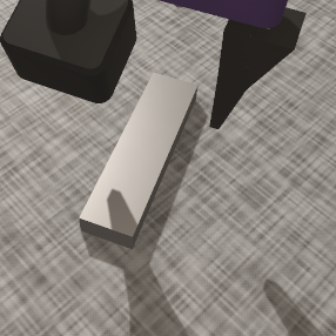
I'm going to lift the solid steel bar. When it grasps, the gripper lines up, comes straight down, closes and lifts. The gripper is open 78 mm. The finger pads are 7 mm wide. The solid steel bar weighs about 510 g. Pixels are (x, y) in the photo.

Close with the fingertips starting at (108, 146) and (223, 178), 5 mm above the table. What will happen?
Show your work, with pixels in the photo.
Way in: clear.
The fingers overlap it by 11 mm from their tips.
Width at the pads: 33 mm
Once gripped, the pads press on it head-on.
Weight: about 510 g
Center of mass: (143, 152), 1 mm horizontally from the middle of where it's gripped
The pads can hold that.
Answer: It's held firmly, and lifts cleanly.
